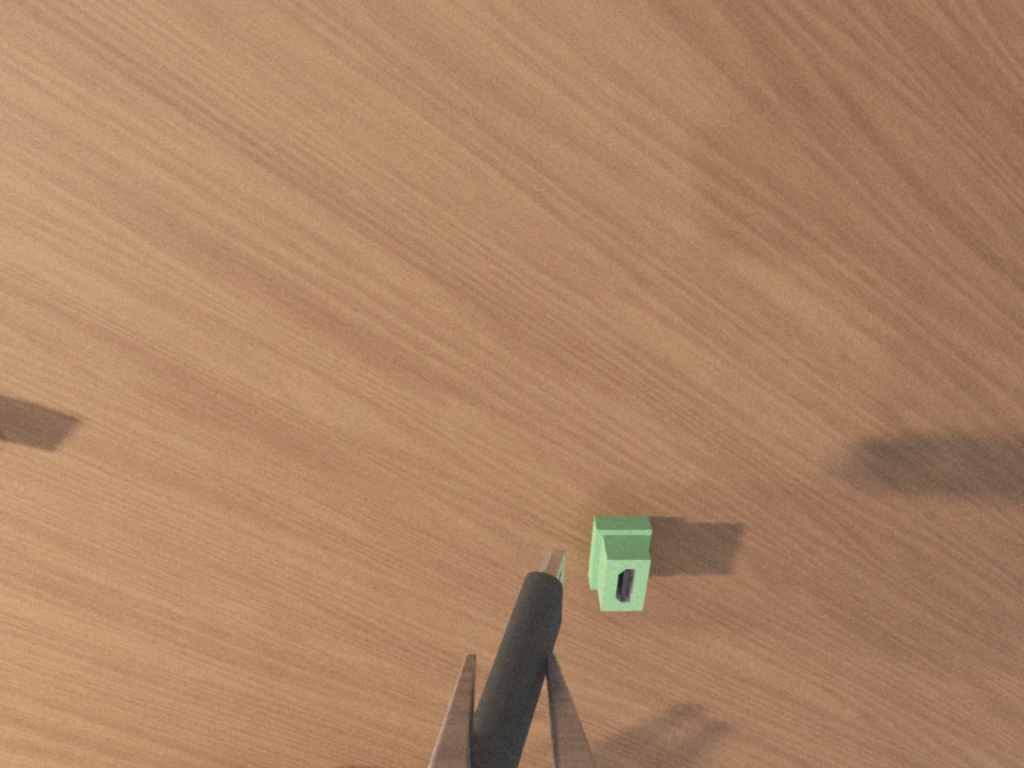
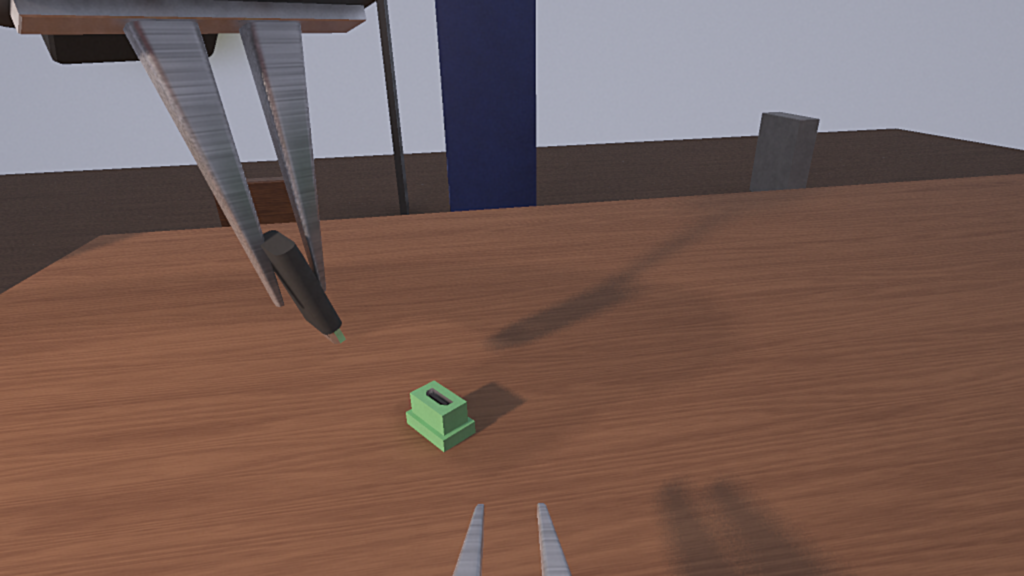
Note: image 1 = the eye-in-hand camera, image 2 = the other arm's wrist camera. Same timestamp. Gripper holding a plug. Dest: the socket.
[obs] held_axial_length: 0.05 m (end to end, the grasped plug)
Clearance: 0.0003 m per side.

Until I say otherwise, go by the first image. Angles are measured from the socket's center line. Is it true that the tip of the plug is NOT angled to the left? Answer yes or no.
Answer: yes
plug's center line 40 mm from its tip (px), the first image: (499, 733)
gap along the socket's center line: 25 mm
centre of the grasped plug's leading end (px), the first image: (555, 566)
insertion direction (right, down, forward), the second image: [0.02, 0.91, 0.42]
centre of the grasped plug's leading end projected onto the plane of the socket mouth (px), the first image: (548, 494)
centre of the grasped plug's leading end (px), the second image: (332, 335)
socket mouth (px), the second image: (437, 397)
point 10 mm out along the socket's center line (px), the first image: (630, 613)
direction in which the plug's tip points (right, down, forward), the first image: [0.32, -0.59, 0.74]
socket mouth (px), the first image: (625, 586)
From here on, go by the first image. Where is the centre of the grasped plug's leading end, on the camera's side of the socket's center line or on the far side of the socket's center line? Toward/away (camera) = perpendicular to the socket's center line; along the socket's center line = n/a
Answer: camera's side
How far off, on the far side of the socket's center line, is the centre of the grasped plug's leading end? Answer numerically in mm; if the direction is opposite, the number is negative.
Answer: -40
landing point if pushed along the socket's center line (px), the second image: (342, 386)
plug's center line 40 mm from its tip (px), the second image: (288, 263)
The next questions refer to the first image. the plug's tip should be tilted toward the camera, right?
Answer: no
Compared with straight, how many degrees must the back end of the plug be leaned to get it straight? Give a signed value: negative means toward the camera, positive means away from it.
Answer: -3°
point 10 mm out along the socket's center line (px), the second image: (435, 377)
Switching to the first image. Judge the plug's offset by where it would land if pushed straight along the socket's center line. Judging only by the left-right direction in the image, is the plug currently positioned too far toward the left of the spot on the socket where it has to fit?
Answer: Yes
